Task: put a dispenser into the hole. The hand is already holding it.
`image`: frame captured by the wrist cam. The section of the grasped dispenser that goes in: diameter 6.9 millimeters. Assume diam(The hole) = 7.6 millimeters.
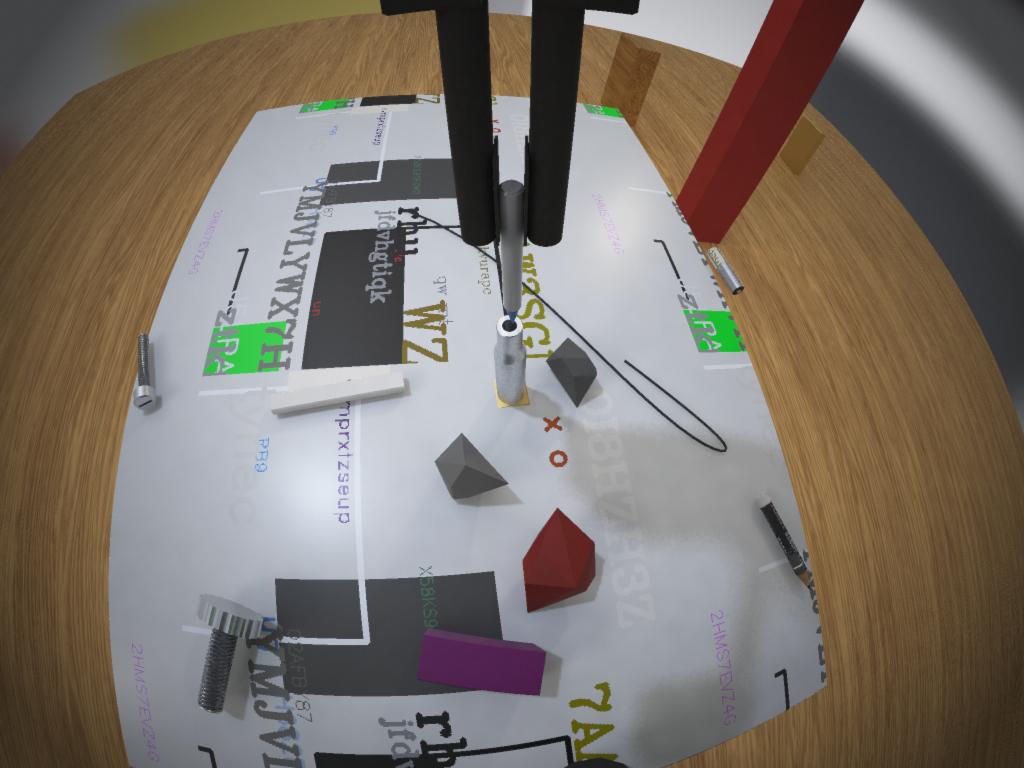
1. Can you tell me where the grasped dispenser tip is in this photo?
(512, 322)

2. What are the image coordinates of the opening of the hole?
(509, 325)

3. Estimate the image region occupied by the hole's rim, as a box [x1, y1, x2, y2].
[501, 319, 517, 332]

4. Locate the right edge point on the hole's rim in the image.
(517, 325)

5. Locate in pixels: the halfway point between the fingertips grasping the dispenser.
(511, 233)

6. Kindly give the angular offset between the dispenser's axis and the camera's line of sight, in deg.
30

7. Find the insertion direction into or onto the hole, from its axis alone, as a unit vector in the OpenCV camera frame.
[0.01, 0.44, 0.90]

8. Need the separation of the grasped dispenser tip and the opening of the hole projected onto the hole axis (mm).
6.6

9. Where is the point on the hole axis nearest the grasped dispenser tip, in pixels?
(509, 318)

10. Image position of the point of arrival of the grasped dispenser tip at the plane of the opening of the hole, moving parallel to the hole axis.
(512, 329)

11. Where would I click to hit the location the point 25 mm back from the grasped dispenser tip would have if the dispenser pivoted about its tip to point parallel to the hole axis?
(512, 289)

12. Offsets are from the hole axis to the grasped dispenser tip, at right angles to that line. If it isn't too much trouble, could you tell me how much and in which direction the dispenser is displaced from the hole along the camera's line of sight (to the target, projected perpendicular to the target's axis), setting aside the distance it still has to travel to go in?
2.5 mm toward the camera

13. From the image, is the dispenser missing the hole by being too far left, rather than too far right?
No

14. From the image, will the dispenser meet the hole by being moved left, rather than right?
Yes

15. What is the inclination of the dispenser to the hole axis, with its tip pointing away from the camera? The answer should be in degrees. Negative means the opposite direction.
4

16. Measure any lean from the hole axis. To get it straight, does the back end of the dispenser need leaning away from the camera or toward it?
Away from the camera
